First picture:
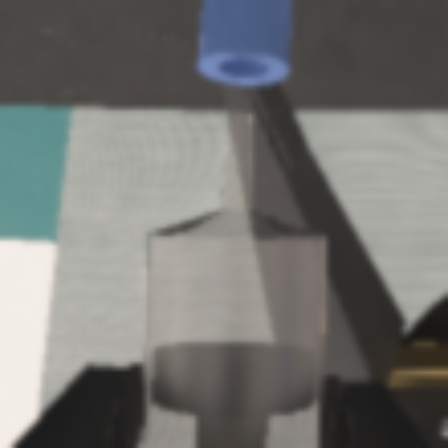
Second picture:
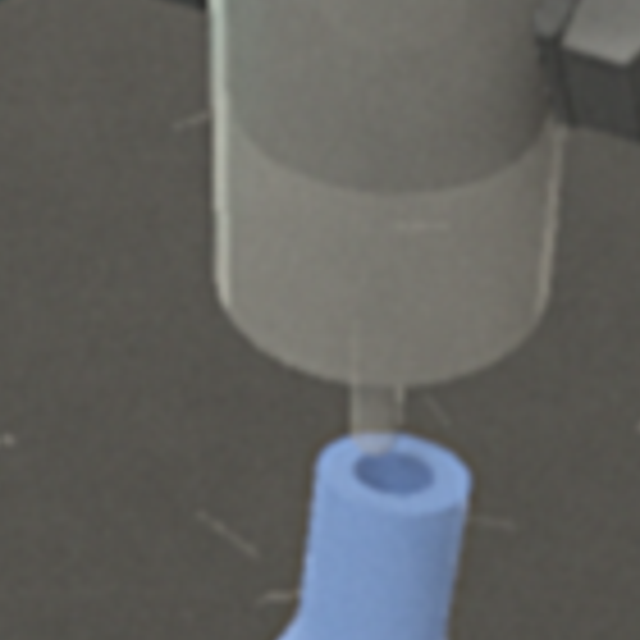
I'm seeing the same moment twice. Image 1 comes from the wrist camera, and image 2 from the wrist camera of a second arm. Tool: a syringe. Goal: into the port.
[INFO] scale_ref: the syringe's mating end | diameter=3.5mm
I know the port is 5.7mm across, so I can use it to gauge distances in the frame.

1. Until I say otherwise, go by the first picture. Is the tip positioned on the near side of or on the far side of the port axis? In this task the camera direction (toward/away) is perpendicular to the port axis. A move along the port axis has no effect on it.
far side

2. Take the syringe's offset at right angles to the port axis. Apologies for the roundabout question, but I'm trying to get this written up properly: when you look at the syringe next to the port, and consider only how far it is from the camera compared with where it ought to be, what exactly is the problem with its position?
It's too far from the camera

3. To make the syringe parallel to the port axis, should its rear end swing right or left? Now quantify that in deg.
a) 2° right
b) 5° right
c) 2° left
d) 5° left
c

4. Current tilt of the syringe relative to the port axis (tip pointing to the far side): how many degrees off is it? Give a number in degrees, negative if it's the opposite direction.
-14

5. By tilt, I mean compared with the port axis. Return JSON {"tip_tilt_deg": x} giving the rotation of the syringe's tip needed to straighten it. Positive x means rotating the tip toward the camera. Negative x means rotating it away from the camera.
{"tip_tilt_deg": -14}
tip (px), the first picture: [239, 113]
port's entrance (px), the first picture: [243, 69]
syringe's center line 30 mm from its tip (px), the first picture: [233, 372]
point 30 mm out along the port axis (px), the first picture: [225, 333]
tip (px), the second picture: [375, 439]
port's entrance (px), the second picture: [394, 472]
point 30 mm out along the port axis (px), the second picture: [451, 58]
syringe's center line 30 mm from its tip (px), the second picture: [391, 61]
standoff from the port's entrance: 4.1 mm
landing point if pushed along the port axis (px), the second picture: [368, 492]
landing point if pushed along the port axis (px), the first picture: [241, 79]

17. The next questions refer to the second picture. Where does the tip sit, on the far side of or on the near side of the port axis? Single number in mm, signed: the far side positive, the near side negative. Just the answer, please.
-3.1

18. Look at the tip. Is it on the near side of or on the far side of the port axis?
near side

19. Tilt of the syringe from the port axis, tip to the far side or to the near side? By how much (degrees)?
far side, 14°

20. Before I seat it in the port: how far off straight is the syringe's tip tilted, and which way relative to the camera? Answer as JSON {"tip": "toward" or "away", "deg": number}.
{"tip": "away", "deg": 14}
